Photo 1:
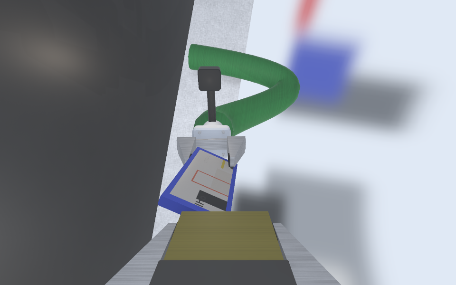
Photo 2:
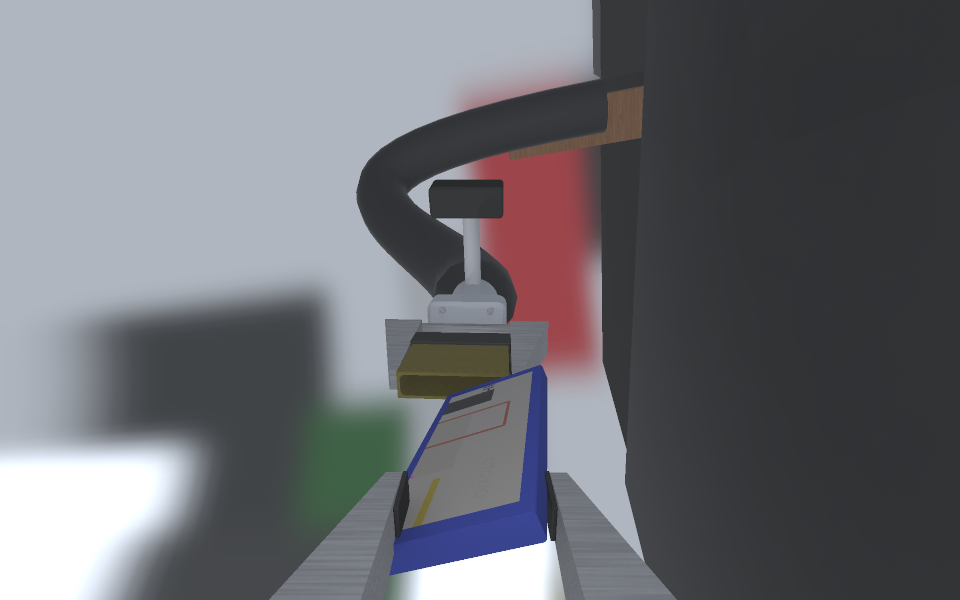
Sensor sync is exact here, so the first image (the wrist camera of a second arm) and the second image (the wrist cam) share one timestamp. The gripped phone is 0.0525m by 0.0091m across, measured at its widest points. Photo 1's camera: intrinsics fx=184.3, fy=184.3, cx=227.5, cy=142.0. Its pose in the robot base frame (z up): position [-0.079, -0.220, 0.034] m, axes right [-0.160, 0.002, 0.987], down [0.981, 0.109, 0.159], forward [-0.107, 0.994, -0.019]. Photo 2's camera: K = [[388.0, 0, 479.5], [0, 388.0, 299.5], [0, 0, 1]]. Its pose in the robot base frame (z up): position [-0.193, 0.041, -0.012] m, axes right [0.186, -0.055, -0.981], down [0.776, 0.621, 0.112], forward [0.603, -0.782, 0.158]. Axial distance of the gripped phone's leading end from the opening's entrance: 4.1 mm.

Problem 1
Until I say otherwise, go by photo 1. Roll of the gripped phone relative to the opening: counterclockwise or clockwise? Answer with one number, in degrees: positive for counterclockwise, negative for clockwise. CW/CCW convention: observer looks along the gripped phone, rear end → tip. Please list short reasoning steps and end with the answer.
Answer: Across its tip, its midline runs from [158, 200] to [227, 229]
Matched to the opening, that would run from [157, 212] to [230, 217]
So it's rolled about 23° counterclockwise
So: +23
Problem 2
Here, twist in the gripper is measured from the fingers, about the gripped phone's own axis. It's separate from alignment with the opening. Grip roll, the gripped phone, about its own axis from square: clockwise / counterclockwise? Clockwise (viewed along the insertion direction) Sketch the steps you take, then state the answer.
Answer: Across its tip, its midline runs from [158, 200] to [227, 229]
Square in the fingers, that would run from [157, 211] to [230, 217]
So it's rolled about 23° counterclockwise
So: counterclockwise
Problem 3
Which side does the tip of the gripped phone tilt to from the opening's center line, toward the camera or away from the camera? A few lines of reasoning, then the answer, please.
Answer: Tip at [193, 214]
50 mm back along its center line: [208, 178]
If it were straight, that would be at [202, 180]
The difference has a component of 3.3 px toward the camera
At about 0.93 px/mm, that's 3.3 / 0.93 = 3.5 mm
Its rear end leans asin(3.5 / 50) = 4° that way, so its tip points away from the camera
So: away
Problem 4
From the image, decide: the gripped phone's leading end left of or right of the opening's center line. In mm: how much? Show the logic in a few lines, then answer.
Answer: Tip at [193, 214], opening at [224, 220]
Gap along the axis ≈ 4.1 mm
Pushed straight in, it lands at [192, 218]
Its miss has a component of 32.8 px left
Scale that way ≈ 1.45 px/mm
Offset = 32.8 / 1.45 = 22.6 mm
So: left, 22.6 mm
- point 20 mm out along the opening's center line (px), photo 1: [225, 203]
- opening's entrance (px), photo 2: [452, 386]
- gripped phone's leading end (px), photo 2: [495, 388]
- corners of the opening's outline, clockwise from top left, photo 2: [399, 374], [506, 377], [505, 398], [400, 395]
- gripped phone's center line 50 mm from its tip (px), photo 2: [478, 446]
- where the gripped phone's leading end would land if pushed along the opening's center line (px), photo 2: [496, 384]
